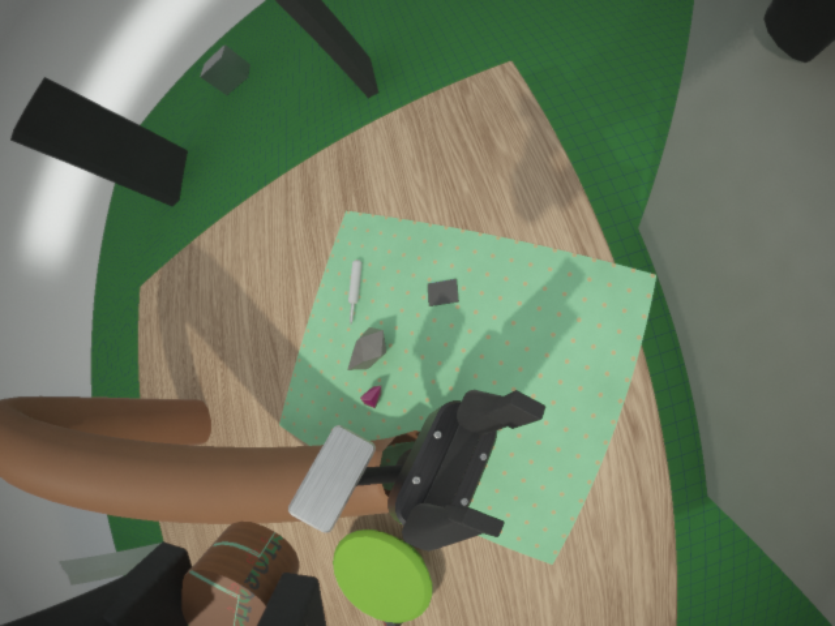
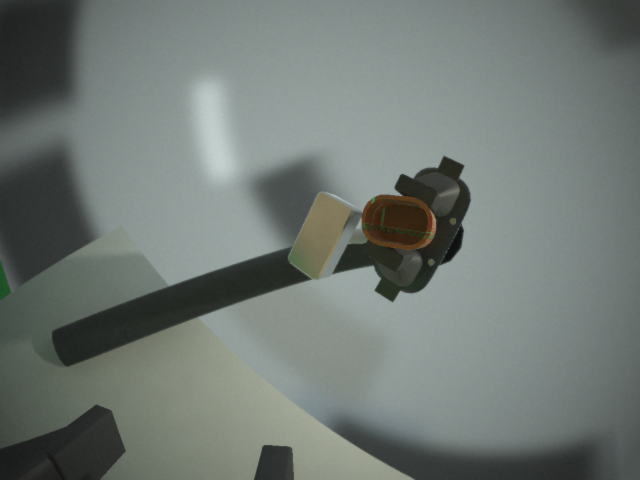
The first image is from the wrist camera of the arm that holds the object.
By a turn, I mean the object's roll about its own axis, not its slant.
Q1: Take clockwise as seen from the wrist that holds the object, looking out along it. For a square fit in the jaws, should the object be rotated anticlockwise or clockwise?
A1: anticlockwise
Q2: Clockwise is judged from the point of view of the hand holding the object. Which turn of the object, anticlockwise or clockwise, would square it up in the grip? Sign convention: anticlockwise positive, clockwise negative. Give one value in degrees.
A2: +20
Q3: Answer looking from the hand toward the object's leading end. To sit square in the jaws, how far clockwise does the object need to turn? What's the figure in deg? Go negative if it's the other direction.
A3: -20
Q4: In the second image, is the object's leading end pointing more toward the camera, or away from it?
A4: toward
